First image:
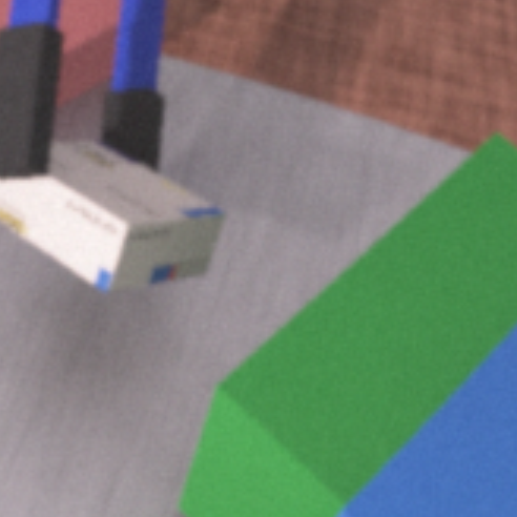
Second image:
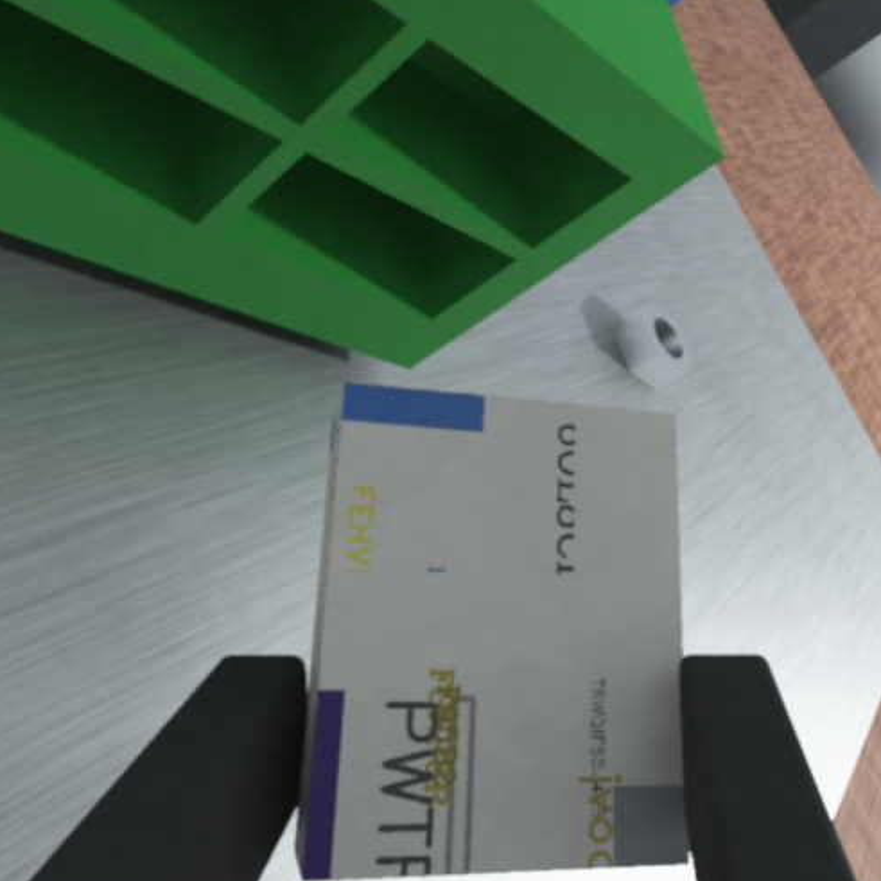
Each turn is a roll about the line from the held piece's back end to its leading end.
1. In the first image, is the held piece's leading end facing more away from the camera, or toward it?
toward

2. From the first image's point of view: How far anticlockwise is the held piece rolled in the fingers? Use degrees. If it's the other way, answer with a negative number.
20

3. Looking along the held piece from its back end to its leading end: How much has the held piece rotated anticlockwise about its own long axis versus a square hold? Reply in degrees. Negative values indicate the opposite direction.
-20

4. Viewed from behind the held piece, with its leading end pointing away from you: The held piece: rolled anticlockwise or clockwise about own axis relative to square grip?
clockwise

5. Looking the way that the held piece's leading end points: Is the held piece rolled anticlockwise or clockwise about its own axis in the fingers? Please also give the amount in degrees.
20° clockwise
